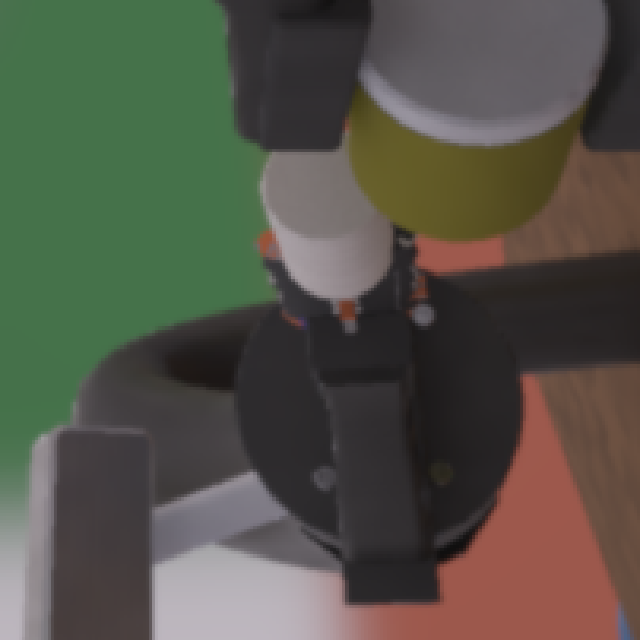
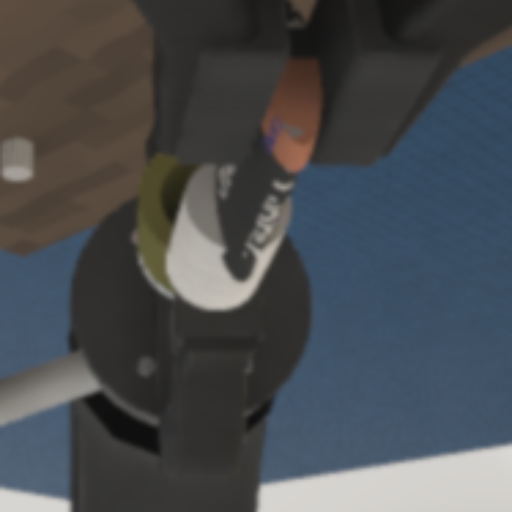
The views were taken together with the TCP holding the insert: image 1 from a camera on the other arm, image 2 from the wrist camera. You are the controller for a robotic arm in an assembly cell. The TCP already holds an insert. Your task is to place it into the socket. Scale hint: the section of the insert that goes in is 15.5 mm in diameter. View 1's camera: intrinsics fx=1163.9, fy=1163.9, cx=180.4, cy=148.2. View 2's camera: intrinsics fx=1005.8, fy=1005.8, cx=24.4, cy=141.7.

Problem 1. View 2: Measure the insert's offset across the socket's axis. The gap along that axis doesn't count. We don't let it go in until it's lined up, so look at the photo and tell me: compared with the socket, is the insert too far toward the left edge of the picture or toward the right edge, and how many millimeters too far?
Toward the right edge, 3.0 mm
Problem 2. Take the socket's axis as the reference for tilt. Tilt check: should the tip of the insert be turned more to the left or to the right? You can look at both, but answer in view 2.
right
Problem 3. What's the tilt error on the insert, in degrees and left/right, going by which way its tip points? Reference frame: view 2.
4° left
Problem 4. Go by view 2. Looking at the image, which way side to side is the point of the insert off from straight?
Left
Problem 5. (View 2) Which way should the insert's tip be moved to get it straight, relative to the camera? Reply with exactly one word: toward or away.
away
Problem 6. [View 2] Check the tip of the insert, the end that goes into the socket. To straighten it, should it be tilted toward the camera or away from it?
Away from it
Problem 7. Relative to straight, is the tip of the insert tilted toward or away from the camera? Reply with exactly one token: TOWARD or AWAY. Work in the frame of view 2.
TOWARD
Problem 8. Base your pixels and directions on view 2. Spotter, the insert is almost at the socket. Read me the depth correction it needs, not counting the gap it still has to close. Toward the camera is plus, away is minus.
-15.0 mm
